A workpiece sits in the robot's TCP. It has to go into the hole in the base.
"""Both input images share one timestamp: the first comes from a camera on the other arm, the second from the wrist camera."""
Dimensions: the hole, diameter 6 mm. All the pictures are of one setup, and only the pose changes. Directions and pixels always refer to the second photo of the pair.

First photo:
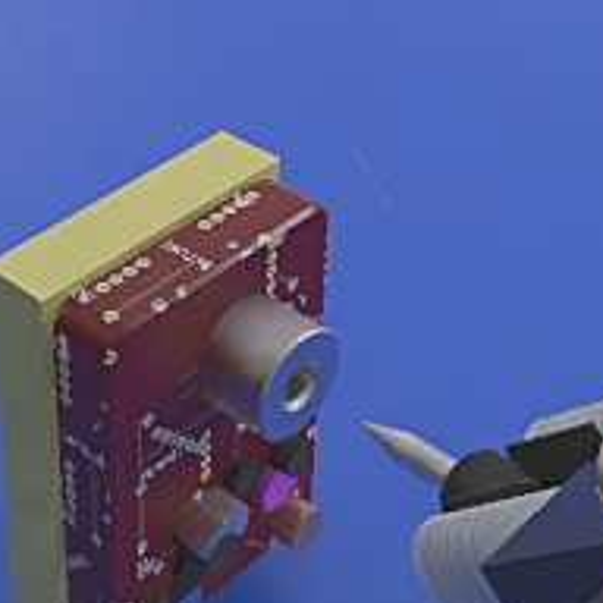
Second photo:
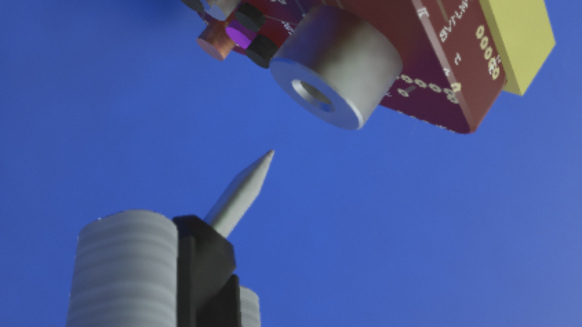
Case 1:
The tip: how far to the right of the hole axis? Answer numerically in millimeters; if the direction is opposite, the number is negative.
0.0

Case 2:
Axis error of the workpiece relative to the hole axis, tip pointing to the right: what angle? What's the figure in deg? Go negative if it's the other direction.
0

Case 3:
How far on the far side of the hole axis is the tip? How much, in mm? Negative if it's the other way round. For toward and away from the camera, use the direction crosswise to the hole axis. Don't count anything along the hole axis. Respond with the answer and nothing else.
0.0

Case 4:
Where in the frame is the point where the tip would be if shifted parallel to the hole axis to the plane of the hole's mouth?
(313, 96)

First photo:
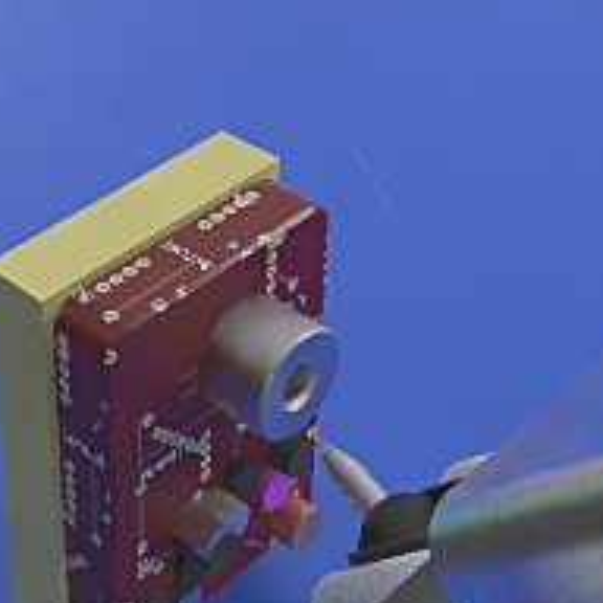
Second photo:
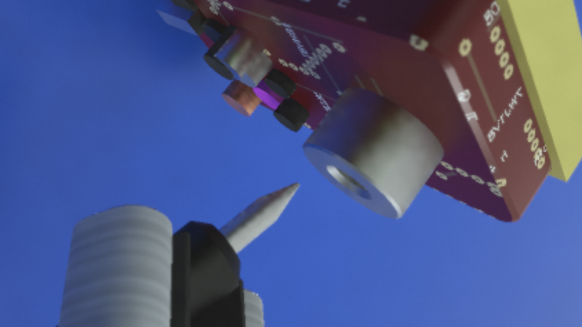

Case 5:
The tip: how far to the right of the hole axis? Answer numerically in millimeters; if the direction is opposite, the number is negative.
-5.7

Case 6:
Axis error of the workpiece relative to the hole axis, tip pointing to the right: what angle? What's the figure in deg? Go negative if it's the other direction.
12

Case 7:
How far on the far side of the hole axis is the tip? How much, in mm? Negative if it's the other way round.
2.4

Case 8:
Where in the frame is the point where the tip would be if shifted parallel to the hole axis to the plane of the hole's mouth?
(315, 161)
